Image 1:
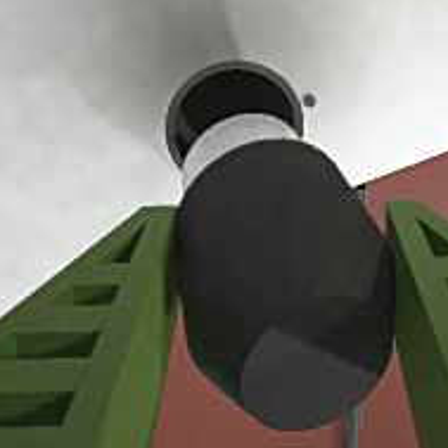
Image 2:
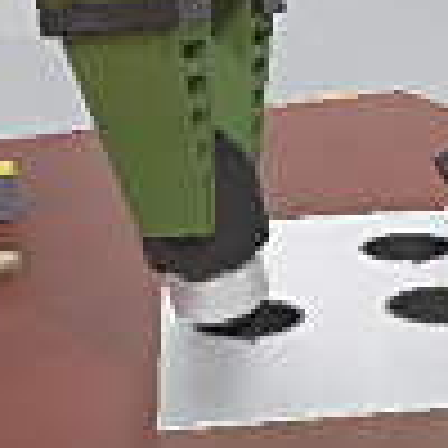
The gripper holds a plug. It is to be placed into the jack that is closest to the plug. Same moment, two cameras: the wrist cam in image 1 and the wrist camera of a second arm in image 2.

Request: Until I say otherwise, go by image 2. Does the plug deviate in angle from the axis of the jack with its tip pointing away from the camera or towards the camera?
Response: Away
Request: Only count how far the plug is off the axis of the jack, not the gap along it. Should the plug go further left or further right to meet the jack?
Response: right
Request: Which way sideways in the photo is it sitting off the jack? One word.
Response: left
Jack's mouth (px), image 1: [235, 127]
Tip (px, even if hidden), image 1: [241, 160]
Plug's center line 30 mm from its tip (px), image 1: [303, 322]
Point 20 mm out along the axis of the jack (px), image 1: [240, 195]
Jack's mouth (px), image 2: [249, 318]
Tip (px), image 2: [224, 309]
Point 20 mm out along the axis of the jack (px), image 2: [243, 217]
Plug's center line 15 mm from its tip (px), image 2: [207, 240]
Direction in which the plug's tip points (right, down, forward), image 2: [0.17, 0.89, 0.43]
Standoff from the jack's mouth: 1.8 mm
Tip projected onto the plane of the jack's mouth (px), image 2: [225, 318]
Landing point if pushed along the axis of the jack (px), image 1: [240, 155]
